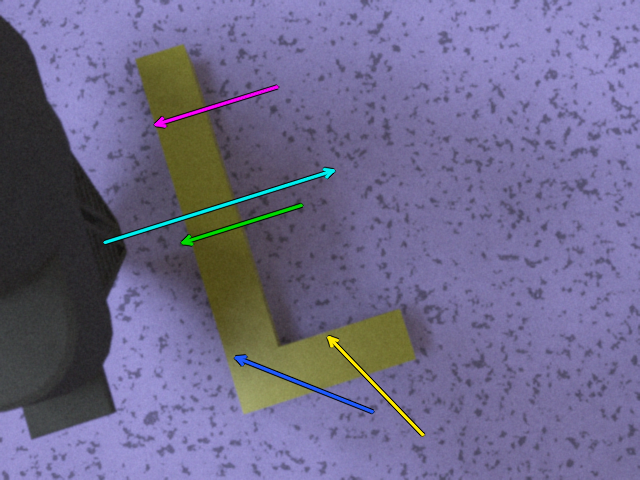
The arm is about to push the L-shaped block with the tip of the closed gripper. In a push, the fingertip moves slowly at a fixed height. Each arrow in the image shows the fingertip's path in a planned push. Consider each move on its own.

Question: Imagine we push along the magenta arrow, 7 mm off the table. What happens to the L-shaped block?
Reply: It slides, and turns counterclockwise by about 20° (seen from above).

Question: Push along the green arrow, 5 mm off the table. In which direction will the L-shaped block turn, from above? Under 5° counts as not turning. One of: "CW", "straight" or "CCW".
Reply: CCW
